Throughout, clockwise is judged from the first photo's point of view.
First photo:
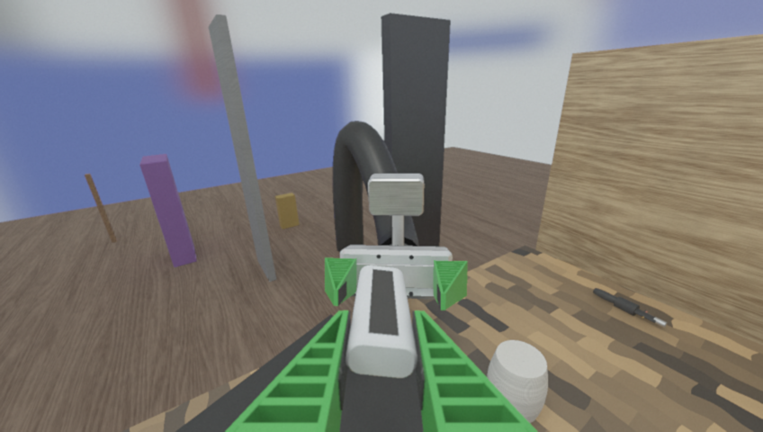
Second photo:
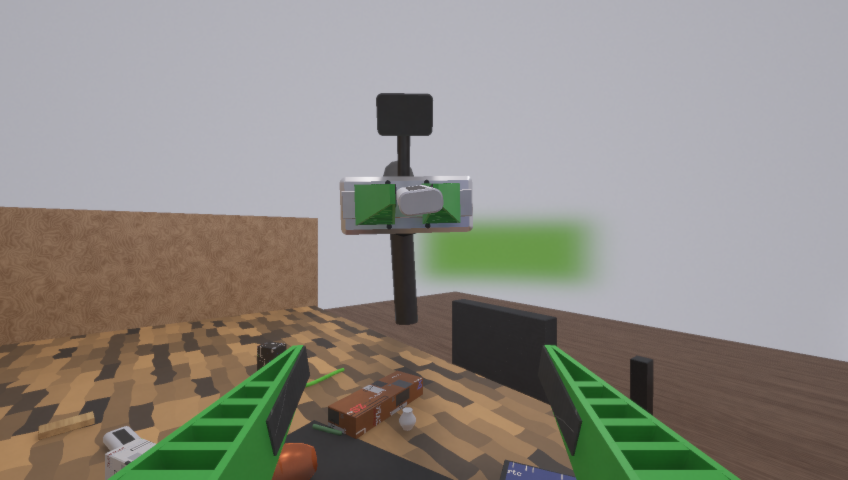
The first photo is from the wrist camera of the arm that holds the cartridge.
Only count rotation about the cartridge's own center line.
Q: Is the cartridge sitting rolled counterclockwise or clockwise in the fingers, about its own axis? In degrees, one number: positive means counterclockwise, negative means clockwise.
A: -7
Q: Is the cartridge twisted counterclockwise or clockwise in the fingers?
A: clockwise
